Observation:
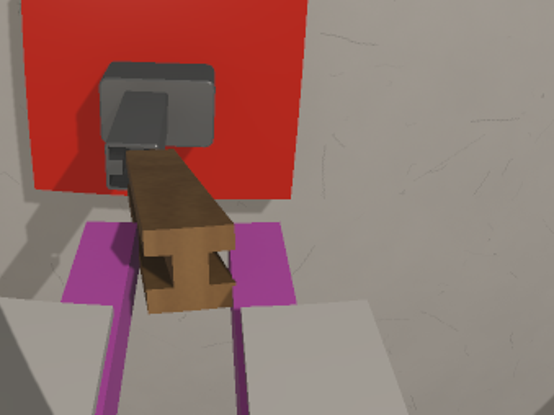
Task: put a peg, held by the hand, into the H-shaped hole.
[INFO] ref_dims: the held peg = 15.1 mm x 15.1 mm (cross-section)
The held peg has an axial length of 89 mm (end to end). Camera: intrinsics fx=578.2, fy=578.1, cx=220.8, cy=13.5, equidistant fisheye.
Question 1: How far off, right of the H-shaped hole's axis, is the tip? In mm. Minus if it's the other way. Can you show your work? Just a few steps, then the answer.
Tip at (150, 173), H-shaped hole at (131, 168)
Gap along the axis ≈ 9.8 mm
Pushed straight in, it lands at (153, 159)
Its miss has a component of 19.0 px right
Scale that way ≈ 3.03 px/mm
Offset = 19.0 / 3.03 = 6.3 mm
Final answer: 6.3

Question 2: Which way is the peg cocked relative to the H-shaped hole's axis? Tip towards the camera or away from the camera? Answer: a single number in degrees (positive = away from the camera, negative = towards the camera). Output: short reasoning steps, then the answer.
Tip at (150, 173)
50 mm back along its center line: (167, 213)
If it were straight, that would be at (133, 272)
The difference has a component of 56.7 px towards the camera
At about 3.38 px/mm, that's 56.7 / 3.38 = 16.8 mm
Its back end leans asin(16.8 / 50) = 20° that way, so its tip points away from the camera
Final answer: 20

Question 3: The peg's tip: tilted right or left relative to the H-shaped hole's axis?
left

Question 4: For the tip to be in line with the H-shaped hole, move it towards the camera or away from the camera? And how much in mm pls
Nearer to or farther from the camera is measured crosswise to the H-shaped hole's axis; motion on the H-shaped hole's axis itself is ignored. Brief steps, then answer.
Tip at (150, 173), H-shaped hole at (131, 168)
Gap along the axis ≈ 9.8 mm
Pushed straight in, it lands at (153, 159)
Its miss has a component of 13.6 px towards the camera
Scale that way ≈ 2.63 px/mm
Offset = 13.6 / 2.63 = 5.2 mm
Final answer: 5.2 mm away

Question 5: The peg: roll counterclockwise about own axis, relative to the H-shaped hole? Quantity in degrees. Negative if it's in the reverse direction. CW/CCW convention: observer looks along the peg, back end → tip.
2

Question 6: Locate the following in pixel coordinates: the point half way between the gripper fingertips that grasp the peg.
(183, 238)

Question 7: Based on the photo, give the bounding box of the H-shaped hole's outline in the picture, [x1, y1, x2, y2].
[108, 146, 155, 189]

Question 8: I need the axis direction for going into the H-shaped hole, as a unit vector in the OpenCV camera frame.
[-0.02, -0.23, 0.97]

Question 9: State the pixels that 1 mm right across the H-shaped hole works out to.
3.0

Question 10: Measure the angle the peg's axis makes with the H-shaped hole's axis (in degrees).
20
